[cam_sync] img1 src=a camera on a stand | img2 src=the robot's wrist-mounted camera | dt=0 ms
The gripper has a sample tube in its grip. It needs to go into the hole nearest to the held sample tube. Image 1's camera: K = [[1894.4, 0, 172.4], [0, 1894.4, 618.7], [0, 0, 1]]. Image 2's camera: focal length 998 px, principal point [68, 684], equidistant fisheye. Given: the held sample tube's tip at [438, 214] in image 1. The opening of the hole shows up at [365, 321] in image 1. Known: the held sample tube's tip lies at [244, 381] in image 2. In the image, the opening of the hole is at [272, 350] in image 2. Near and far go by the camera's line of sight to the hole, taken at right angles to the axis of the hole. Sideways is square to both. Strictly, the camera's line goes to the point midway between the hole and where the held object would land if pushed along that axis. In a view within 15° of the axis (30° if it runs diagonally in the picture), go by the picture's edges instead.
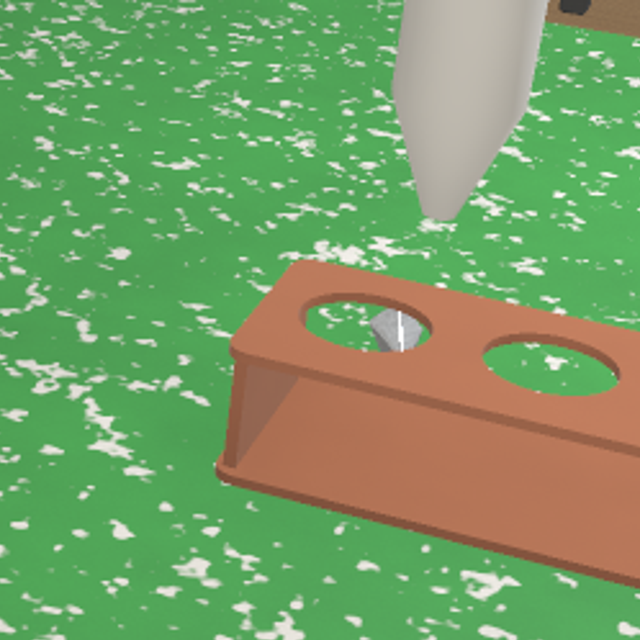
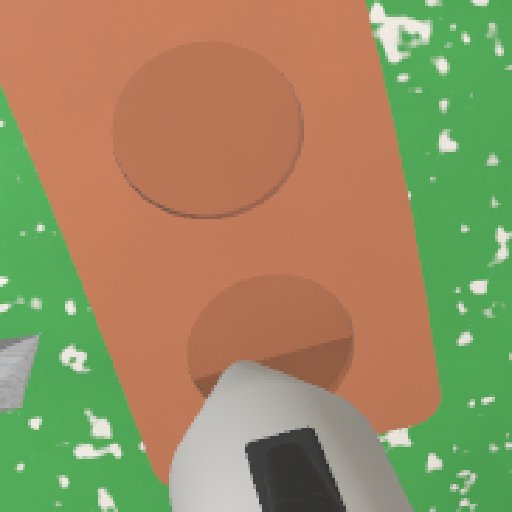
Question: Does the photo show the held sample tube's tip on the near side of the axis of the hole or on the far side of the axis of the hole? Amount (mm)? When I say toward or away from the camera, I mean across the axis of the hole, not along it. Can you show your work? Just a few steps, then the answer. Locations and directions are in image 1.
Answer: Image 1: tip at [438, 214], hole at [365, 321]
Image 2: tip at [244, 381], hole at [272, 350]
Let g be the gap along the axis, d the offset away from image 1's camera, and s the offset to the right in image 1
s ≈ 12.1 mm
In image 1 it looks 25.1 mm out along the axis: 0.91 g + 0.41 d - 0.01 s = 25.1
In image 2 it looks -5.7 mm across the axis (right is positive): -1.0 d - 0.06 s = -5.7
Solving: g = 25.5 mm, d = 5.0 mm
Final answer: 5.0 mm to the far side
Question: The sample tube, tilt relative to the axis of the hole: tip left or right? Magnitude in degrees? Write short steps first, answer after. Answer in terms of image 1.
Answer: Tip at [438, 214]
30 mm back along its center line: [462, 79]
If it were straight, that would be at [462, 79]
The difference has a component of 0.0 px right
At about 4.78 px/mm, that's 0.0 / 4.78 = 0.0 mm
Its rear end leans asin(0.0 / 30) = 0° that way
Final answer: 0 degrees
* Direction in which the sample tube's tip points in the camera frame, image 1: [-0.09, 0.83, 0.56]
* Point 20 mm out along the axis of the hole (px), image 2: [295, 408]
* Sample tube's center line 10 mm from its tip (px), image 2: [255, 415]
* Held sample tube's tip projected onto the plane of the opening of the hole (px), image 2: [218, 309]
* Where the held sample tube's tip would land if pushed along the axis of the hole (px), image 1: [420, 320]
